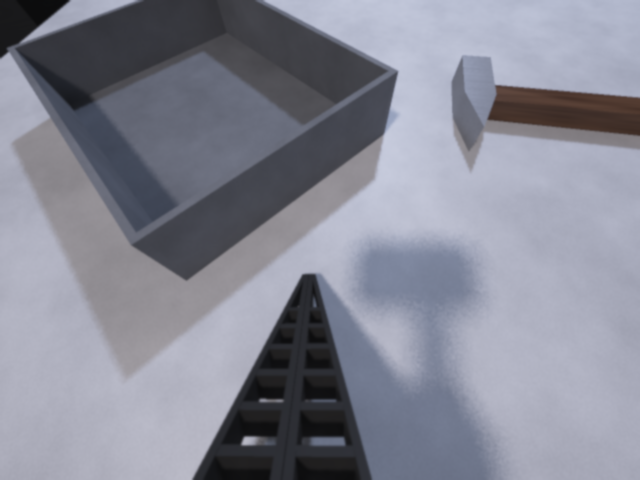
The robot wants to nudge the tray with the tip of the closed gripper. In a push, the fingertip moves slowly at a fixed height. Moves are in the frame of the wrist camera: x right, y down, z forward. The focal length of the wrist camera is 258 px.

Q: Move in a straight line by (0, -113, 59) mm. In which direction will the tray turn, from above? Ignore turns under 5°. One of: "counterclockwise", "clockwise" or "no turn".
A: counterclockwise

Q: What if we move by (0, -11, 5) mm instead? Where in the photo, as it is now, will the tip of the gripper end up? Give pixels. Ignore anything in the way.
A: (309, 257)

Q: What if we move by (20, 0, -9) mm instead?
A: (350, 282)
